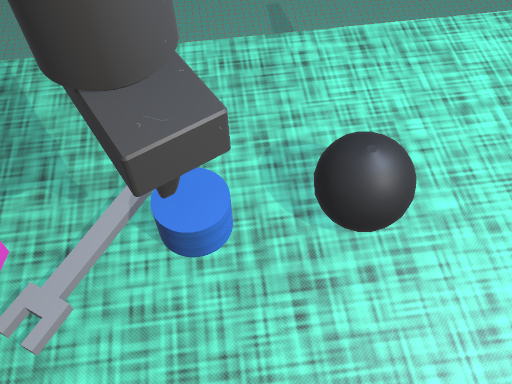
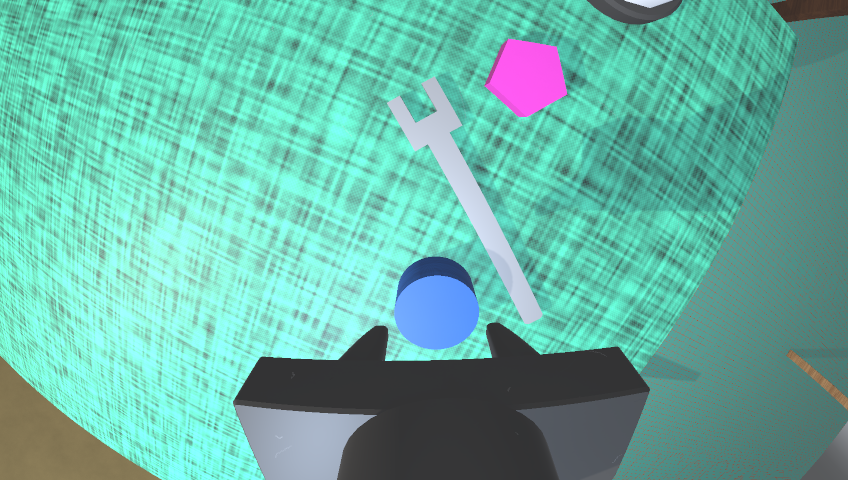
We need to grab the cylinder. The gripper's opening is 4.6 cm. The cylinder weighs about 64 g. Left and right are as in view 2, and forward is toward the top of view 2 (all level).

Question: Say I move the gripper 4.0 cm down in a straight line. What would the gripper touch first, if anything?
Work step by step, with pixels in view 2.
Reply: Path of the gripper's tip: (437, 331) to (435, 294)
Height above the table: 8.9 cm to 4.9 cm
Nothing is in the way.
Answer: Nothing
